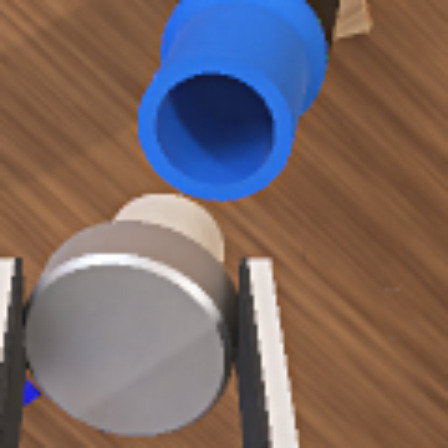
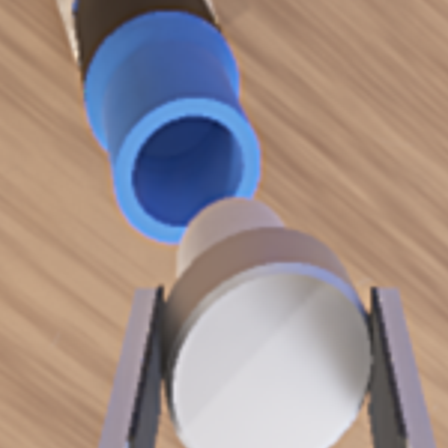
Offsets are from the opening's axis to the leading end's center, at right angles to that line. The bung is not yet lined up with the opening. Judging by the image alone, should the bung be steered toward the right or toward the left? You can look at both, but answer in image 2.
Toward the left

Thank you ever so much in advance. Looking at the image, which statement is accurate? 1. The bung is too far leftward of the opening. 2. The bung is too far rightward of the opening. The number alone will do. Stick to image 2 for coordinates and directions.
2

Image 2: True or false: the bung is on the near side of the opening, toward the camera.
True

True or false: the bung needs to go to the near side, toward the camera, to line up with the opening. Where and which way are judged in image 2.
False

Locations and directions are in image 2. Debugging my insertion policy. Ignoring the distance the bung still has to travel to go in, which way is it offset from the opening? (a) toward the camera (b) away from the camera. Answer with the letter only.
a
